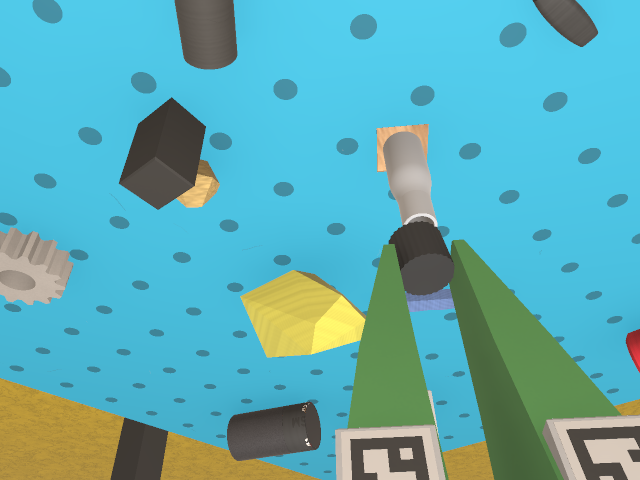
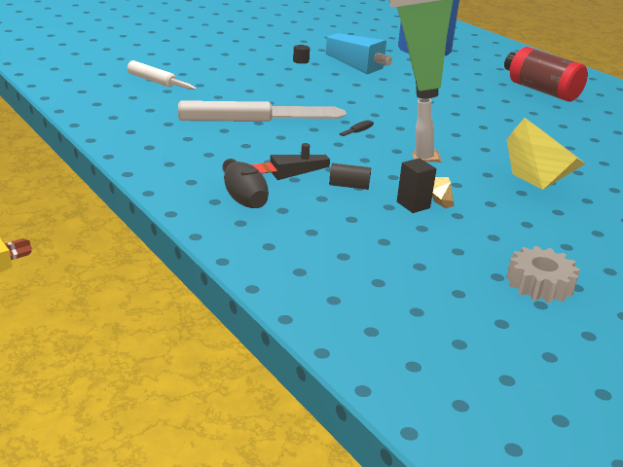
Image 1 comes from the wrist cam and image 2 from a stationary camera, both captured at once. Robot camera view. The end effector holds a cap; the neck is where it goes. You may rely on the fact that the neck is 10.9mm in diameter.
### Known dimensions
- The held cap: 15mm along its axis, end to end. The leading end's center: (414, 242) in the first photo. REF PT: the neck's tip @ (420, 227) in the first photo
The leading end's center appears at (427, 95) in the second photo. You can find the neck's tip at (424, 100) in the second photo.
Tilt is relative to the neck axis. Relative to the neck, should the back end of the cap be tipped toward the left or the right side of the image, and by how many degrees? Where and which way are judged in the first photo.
Toward the left side, 6 degrees
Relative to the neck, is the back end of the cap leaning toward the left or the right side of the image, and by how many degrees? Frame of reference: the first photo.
Toward the right side, 6 degrees
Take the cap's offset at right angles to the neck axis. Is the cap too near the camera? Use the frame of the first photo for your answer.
No
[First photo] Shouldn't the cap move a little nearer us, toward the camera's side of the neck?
Yes
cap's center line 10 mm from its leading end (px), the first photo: (422, 264)
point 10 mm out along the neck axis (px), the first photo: (425, 248)
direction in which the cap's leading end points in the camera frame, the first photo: [-0.10, -0.64, 0.76]
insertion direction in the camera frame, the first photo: [-0.01, -0.67, 0.75]
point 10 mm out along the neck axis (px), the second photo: (424, 88)
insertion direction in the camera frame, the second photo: [0.09, 0.85, 0.52]
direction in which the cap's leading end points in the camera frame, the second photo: [0.11, 0.89, 0.44]
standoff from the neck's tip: 5 mm
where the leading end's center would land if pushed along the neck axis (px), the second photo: (427, 101)
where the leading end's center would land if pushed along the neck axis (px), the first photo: (412, 232)
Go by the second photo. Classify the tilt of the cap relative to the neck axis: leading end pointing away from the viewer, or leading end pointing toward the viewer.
toward
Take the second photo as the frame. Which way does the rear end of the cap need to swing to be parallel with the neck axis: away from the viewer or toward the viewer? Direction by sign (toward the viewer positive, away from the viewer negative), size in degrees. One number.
5
